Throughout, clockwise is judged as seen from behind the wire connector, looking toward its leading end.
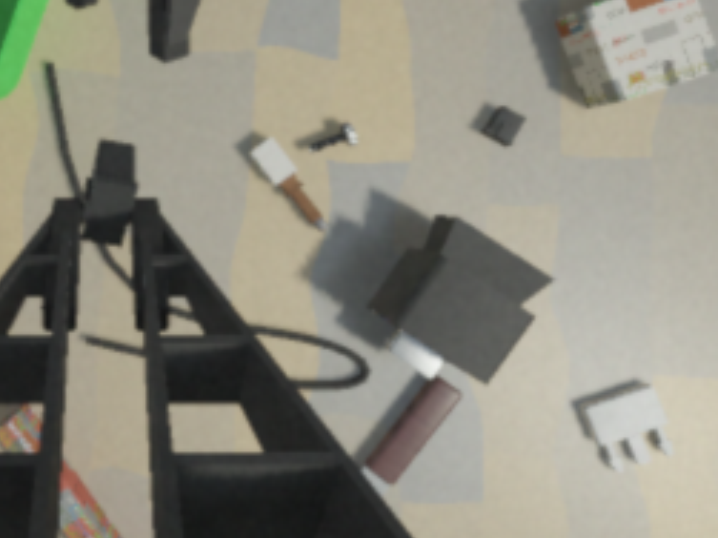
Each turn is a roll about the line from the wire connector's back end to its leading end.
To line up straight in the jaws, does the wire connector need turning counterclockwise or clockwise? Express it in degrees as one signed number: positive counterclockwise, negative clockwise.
10.9

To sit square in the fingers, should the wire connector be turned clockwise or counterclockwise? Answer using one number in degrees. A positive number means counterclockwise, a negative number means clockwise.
10.9

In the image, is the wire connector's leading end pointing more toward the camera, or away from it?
away
